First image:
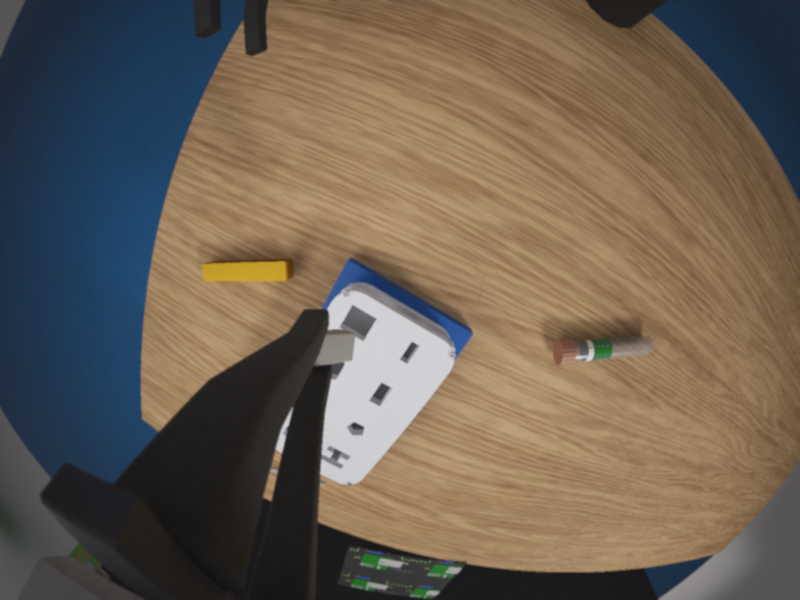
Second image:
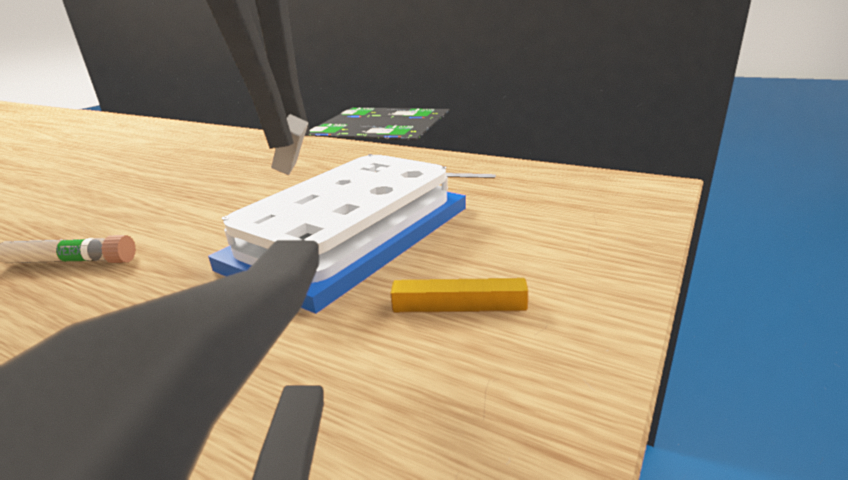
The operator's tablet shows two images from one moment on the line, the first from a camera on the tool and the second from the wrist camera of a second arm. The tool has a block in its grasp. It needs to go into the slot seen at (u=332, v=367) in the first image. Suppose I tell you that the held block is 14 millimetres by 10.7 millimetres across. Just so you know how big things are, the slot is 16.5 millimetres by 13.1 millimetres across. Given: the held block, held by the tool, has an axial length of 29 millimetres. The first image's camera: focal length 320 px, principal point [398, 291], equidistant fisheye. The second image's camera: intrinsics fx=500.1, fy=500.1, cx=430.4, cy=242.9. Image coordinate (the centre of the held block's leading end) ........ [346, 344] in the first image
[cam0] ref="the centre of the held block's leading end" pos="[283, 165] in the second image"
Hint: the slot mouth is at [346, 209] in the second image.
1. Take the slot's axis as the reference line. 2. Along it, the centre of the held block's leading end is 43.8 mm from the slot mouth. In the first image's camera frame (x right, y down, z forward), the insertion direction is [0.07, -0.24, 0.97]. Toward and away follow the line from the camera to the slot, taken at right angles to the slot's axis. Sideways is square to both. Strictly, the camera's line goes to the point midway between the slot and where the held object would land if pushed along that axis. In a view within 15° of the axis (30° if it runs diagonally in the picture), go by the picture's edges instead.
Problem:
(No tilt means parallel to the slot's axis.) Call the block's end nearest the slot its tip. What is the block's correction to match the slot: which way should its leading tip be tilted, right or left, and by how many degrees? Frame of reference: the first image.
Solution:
Left, 33 degrees
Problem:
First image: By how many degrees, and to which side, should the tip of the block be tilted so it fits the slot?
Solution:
33° to the left
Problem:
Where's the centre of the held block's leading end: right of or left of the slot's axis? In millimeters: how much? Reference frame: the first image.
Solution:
right, 1 mm
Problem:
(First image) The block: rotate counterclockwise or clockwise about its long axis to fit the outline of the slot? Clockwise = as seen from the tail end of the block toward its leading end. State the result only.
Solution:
clockwise
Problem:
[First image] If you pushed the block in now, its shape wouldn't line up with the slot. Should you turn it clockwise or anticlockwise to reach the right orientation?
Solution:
Turn it clockwise.
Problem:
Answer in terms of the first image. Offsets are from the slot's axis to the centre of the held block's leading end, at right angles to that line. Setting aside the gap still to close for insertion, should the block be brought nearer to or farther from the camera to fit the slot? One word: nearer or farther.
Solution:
farther
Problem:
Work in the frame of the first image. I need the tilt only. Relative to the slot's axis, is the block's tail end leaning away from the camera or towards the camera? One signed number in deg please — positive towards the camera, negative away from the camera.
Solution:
1
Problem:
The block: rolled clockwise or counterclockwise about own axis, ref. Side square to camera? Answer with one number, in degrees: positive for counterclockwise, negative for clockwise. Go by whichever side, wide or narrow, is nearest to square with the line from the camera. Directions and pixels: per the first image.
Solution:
-15
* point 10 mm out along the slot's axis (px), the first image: [328, 374]
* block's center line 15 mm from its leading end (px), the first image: [324, 346]
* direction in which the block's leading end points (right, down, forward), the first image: [0.52, 0.08, 0.85]
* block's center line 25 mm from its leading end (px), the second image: [292, 131]
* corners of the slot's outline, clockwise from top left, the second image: [330, 211], [347, 202], [361, 206], [345, 215]
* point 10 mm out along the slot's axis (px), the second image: [344, 195]
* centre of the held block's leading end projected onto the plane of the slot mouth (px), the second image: [297, 234]
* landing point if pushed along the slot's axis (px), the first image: [362, 316]
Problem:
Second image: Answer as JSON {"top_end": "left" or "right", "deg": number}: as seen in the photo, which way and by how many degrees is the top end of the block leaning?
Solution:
{"top_end": "right", "deg": 20}
